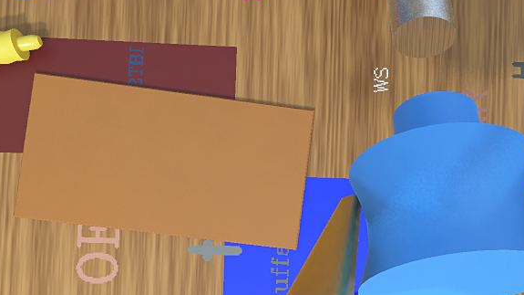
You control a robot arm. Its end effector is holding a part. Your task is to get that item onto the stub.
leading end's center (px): [435, 114]
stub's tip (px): [424, 38]
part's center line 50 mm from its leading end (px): [456, 269]
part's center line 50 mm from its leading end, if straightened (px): [456, 269]
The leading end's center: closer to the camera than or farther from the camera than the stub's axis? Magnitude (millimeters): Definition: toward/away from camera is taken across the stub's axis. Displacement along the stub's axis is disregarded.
0.0 mm
